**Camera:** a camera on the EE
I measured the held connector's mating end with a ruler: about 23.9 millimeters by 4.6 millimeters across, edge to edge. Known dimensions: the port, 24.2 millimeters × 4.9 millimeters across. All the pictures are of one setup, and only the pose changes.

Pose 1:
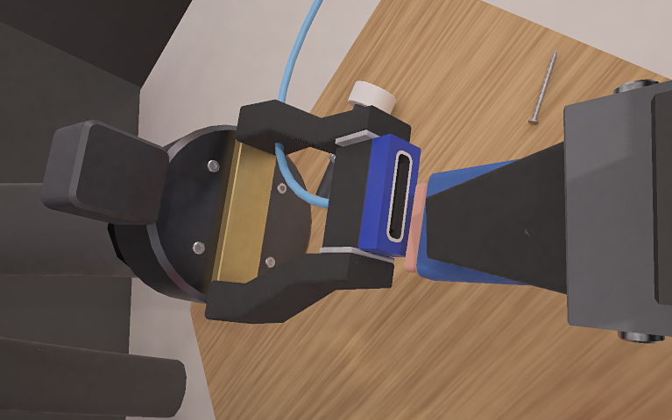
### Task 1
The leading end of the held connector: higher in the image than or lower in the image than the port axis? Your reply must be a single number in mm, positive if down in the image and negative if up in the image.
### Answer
9.0
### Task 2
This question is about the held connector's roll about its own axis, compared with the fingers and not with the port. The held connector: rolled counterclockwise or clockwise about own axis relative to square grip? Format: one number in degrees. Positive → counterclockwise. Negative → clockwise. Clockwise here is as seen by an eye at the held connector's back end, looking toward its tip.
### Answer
-14
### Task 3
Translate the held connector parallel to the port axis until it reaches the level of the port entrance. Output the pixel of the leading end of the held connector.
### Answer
(393, 229)
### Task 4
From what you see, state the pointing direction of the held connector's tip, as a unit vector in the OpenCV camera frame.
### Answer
[-0.64, 0.01, 0.77]

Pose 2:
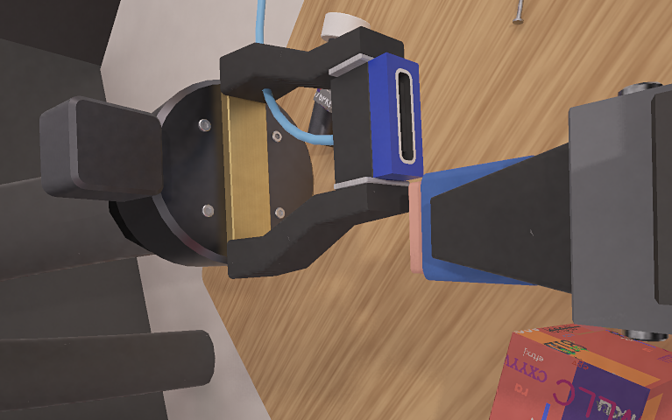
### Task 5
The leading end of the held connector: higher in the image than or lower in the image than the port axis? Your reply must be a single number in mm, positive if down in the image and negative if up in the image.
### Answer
29.6
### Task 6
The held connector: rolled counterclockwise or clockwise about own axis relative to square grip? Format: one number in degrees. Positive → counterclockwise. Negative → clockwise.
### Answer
0
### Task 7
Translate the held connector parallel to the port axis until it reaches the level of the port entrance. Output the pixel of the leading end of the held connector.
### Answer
(405, 229)
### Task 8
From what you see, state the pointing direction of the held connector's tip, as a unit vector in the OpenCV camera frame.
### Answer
[-0.64, 0.01, 0.77]

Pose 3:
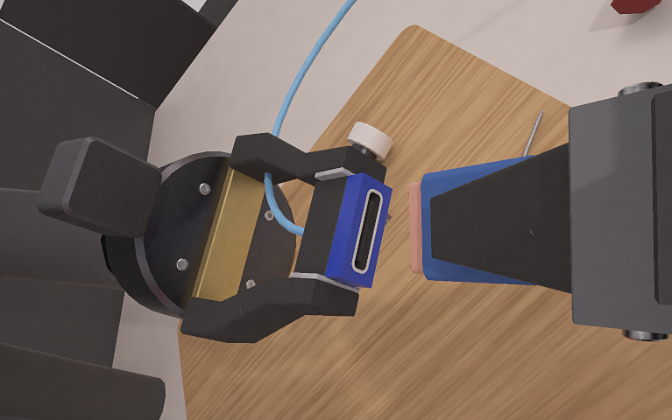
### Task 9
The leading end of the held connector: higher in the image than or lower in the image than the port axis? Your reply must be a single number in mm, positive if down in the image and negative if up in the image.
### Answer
0.1
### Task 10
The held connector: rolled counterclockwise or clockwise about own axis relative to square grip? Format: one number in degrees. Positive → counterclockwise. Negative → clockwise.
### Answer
0
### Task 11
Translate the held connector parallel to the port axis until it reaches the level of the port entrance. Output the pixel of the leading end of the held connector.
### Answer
(362, 231)
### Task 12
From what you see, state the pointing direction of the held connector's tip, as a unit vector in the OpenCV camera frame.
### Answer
[-0.64, 0.01, 0.77]

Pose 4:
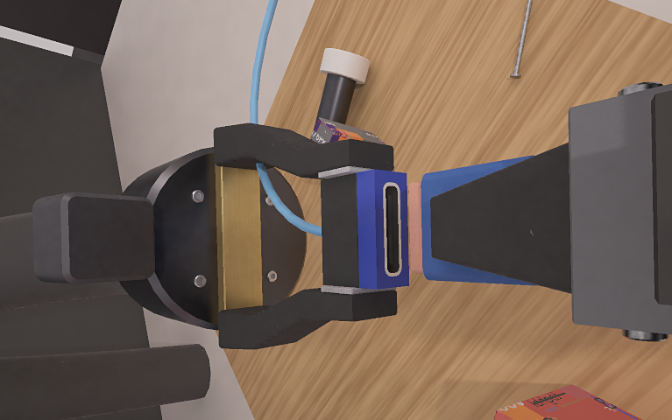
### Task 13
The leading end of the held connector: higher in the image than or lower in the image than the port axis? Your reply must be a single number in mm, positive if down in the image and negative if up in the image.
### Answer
0.0
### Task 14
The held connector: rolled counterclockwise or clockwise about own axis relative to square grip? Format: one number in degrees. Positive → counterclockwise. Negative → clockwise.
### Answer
0
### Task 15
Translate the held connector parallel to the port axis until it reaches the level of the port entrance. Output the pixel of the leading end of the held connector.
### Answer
(392, 229)
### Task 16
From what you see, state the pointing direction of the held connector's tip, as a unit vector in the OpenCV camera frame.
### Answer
[-0.64, 0.01, 0.77]

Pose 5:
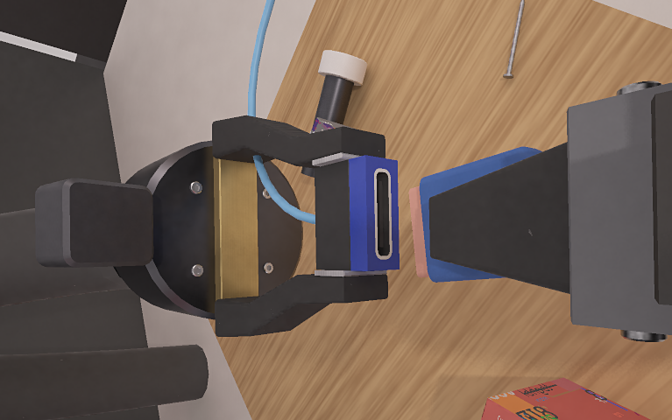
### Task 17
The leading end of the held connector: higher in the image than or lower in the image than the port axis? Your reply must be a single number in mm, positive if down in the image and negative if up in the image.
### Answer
6.0
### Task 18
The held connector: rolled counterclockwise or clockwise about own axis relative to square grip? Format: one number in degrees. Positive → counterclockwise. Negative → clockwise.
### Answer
0
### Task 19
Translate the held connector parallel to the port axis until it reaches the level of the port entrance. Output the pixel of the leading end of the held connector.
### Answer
(383, 234)
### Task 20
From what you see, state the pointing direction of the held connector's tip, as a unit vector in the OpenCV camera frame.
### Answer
[-0.59, 0.11, 0.80]
